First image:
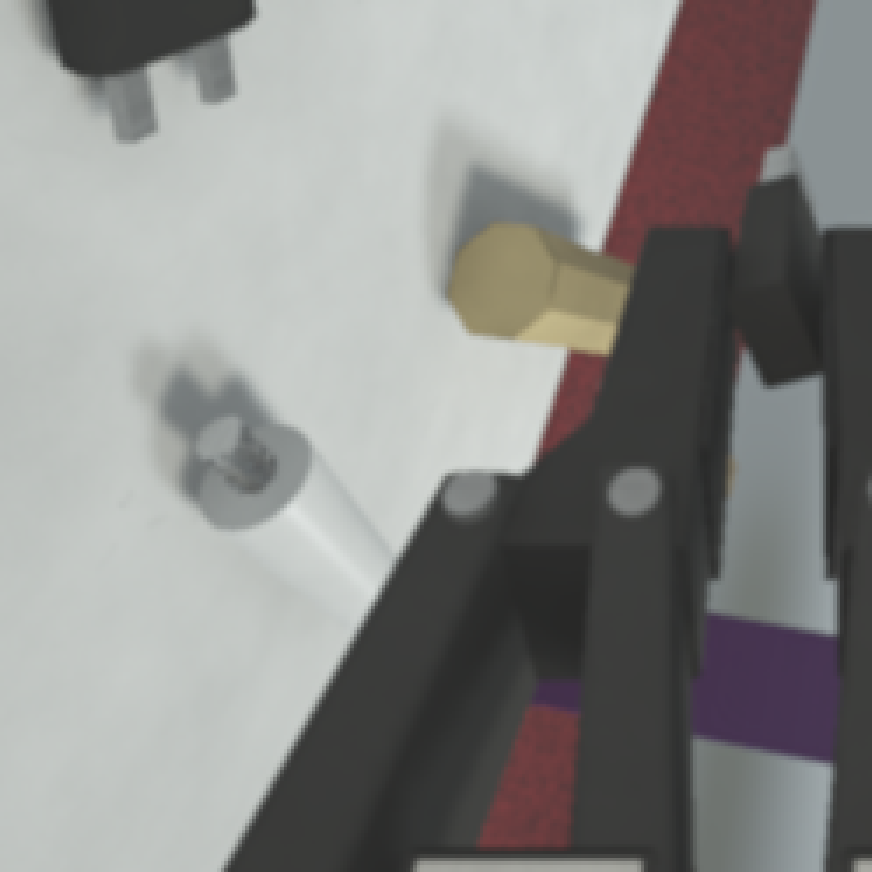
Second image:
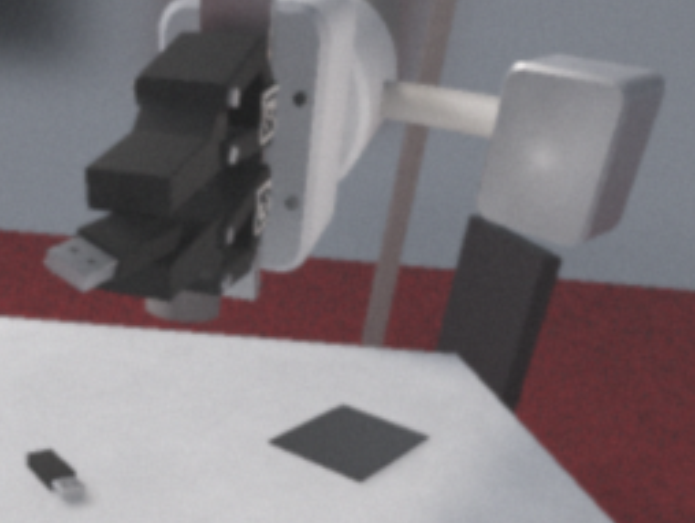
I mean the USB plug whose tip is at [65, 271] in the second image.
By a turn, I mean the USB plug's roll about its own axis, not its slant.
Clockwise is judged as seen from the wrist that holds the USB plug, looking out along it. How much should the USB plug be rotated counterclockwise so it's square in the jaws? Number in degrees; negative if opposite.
-20

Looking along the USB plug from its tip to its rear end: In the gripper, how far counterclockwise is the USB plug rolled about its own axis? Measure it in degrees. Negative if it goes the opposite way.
-20

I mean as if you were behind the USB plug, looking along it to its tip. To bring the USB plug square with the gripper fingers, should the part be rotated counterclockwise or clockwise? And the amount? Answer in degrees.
20° clockwise

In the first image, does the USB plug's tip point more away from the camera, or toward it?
away

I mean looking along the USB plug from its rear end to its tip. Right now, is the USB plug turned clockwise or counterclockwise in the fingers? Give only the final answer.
counterclockwise

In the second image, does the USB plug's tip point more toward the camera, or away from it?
toward
